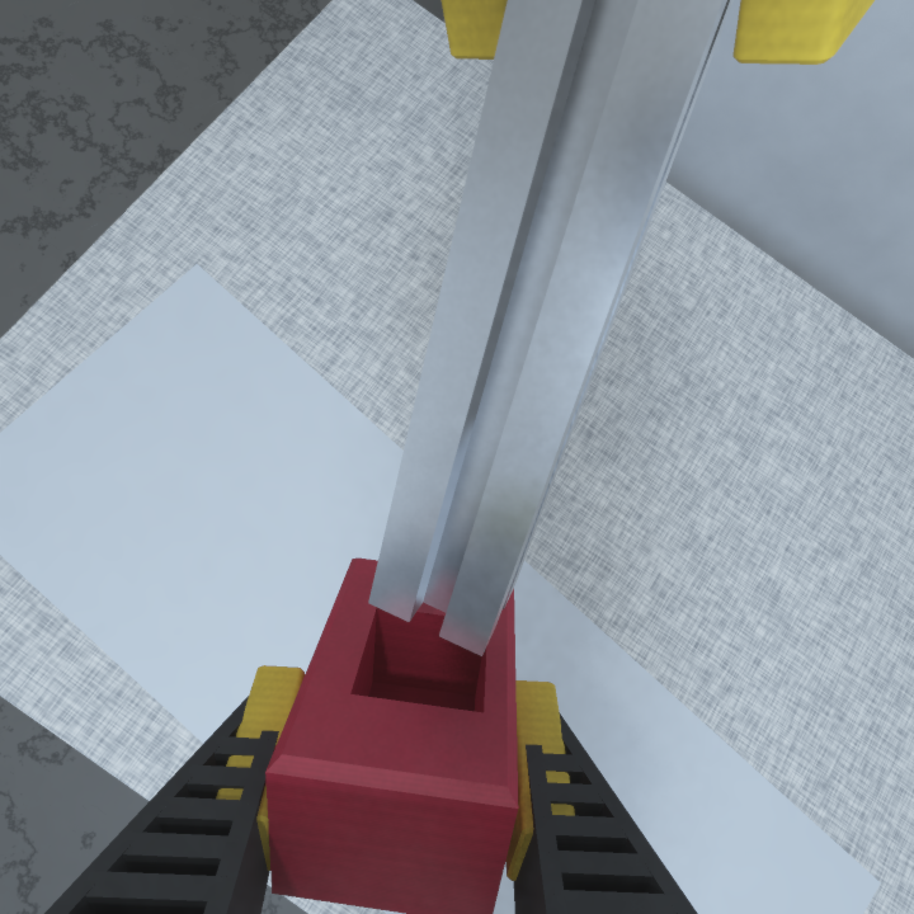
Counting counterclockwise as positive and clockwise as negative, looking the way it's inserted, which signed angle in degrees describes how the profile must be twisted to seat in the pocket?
16°
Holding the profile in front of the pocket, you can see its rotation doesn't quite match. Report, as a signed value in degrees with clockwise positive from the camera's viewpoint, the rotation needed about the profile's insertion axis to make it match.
-16 degrees
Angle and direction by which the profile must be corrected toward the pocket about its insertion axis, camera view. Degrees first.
16° counterclockwise
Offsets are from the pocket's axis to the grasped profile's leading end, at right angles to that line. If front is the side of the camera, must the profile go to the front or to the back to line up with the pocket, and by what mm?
To the front, 3.3 mm.
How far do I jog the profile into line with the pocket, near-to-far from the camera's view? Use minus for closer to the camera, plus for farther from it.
-3.3 mm
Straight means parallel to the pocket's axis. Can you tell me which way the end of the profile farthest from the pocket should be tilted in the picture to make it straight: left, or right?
Left
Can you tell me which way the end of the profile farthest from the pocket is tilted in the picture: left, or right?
Right
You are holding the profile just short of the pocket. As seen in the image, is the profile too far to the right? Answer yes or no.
Yes
